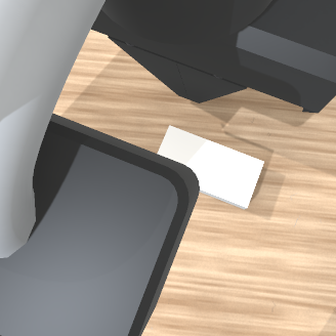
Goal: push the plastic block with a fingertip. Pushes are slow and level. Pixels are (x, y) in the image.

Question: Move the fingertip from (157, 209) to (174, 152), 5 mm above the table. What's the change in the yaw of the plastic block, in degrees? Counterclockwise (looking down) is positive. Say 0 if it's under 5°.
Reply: -36

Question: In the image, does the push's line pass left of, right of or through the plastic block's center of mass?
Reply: Left of it

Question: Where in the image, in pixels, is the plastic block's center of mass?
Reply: (207, 167)
